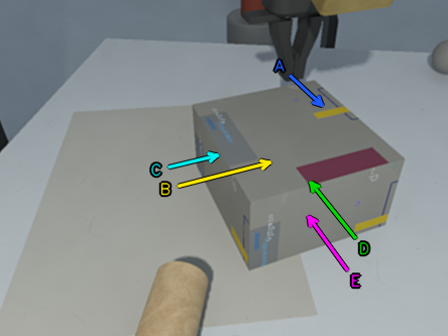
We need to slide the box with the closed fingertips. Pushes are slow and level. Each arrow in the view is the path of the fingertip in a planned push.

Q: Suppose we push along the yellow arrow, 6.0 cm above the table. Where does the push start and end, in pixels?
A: From (178, 185) to (269, 162)

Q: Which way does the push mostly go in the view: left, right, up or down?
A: right

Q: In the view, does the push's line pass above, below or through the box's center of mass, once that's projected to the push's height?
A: Below it

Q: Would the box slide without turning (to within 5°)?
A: No.
